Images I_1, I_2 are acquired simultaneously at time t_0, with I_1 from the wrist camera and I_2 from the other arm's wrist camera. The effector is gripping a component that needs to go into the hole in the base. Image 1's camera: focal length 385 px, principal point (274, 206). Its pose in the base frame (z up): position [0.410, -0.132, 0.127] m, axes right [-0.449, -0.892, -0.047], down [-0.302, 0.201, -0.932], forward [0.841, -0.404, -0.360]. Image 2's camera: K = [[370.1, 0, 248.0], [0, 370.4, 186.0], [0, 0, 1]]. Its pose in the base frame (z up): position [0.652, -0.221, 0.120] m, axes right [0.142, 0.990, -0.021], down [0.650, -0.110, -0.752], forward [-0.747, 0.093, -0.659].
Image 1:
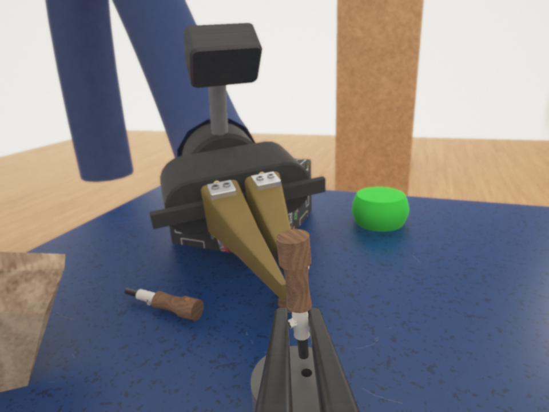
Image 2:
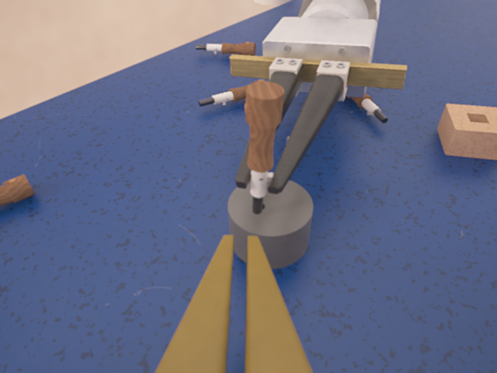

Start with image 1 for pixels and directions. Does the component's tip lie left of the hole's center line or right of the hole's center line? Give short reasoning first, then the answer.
Tip at (303, 356), hole at (306, 372)
Gap along the axis ≈ 3.5 mm
Pushed straight in, it lands at (304, 361)
Its miss has a component of 2.3 px left
Scale that way ≈ 2.2 px/mm
Offset = 2.3 / 2.2 = 1.0 mm
=> left
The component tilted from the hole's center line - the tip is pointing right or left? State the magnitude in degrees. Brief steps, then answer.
Tip at (303, 356)
50 mm back along its center line: (294, 260)
If it were straight, that would be at (301, 260)
The difference has a component of 6.6 px left
At about 2.42 px/mm, that's 6.6 / 2.42 = 2.7 mm
Its back end leans asin(2.7 / 50) = 3° that way, so its tip points right
=> right, 3°
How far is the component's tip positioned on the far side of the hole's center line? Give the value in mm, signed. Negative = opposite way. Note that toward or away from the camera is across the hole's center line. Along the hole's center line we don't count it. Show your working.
Image 1: tip at (303, 356), hole at (306, 372)
Image 2: tip at (257, 211), hole at (260, 206)
Let g be the gap along the axis, d the offset away from image 1's camera, and s the offset to the right in image 1
s ≈ -1.0 mm
In image 1 it looks 7.1 mm out along the axis: 0.71 g + 0.7 d = 7.1
In image 2 it looks -2.1 mm out along the axis: 0.72 g - 0.65 d + 0.24 s = -2.1
Solving: g = 3.4 mm, d = 6.7 mm
=> 6.7
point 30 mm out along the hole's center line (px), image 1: (305, 317)
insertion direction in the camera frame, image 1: [0.05, 0.93, 0.36]
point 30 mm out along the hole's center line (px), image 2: (259, 156)
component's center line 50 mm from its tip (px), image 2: (263, 117)
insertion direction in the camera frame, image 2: [0.02, 0.75, 0.66]
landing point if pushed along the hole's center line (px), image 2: (257, 216)
